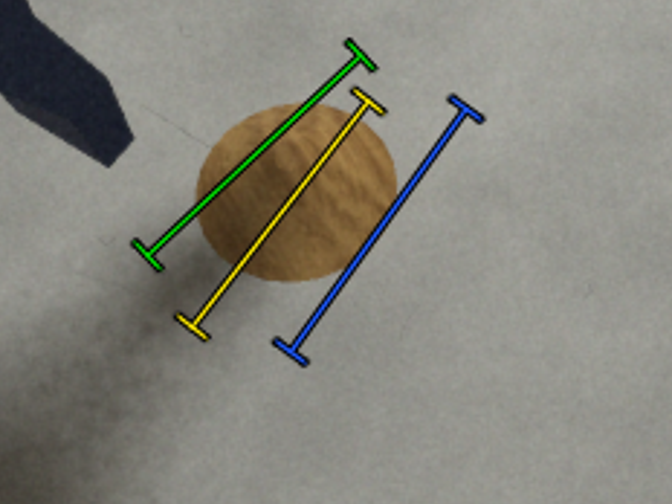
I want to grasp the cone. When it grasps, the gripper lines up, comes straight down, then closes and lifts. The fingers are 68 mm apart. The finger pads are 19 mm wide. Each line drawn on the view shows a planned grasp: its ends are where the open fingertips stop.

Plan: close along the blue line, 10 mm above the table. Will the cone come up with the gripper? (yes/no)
no
